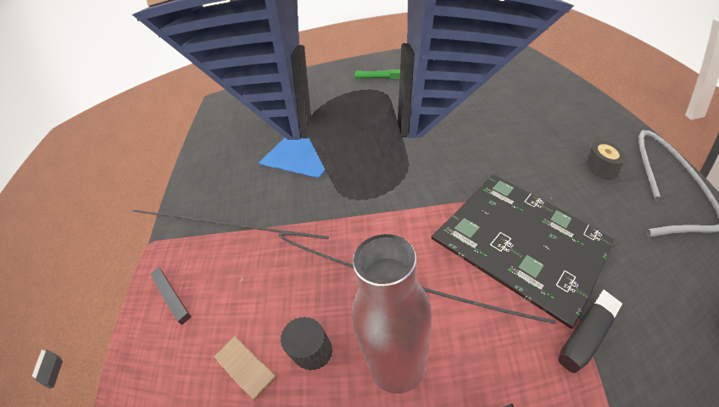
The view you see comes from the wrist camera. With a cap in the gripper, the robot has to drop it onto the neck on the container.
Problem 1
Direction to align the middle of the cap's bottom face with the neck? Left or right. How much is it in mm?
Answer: right, 0.4 mm
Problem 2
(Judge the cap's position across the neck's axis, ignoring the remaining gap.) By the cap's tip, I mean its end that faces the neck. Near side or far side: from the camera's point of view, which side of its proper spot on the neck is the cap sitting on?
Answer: Far side
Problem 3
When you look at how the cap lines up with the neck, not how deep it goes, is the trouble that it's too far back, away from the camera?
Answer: Yes
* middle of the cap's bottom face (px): [370, 170]
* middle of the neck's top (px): [384, 257]
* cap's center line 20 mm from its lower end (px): [349, 117]
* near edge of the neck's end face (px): [387, 284]
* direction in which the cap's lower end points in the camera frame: [0.31, 0.66, 0.69]
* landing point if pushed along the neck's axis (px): [374, 199]
